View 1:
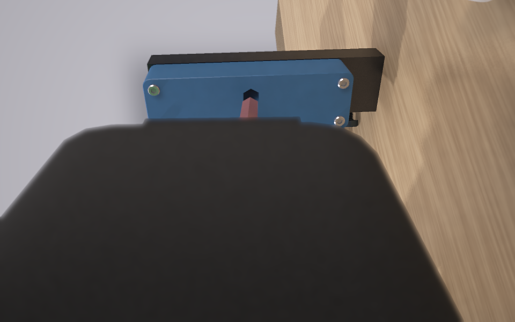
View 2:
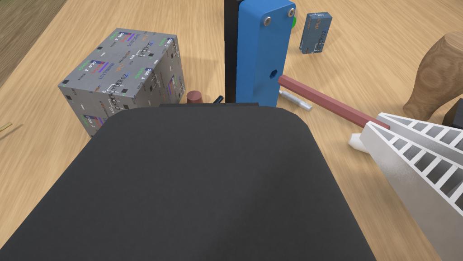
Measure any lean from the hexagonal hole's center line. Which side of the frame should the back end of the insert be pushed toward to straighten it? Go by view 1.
Right

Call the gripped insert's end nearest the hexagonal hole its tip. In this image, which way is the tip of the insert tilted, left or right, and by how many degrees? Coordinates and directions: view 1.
Right, 4 degrees

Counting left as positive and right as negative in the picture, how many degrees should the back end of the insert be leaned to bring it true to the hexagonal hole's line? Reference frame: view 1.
-4°

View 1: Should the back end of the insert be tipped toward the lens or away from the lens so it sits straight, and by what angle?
Away from the lens, 7°

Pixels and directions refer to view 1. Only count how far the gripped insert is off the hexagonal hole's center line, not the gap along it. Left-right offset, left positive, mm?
1.0 mm

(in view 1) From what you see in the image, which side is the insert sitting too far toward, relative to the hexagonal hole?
The left
